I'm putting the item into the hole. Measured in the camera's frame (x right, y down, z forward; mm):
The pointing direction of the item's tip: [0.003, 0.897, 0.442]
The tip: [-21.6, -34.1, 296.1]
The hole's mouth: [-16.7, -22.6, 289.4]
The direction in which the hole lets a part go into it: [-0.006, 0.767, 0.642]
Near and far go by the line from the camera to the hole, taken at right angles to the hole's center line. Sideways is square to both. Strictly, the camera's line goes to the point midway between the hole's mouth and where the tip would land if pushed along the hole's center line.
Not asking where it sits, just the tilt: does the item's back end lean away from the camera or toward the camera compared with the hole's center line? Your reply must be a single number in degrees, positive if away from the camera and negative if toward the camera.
13.7
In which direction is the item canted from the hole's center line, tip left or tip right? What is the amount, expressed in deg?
0.5° left
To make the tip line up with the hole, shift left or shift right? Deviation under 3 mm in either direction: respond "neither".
right
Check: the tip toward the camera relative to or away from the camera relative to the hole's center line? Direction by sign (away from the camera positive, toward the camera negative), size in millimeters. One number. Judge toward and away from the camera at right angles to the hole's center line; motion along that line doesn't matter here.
13
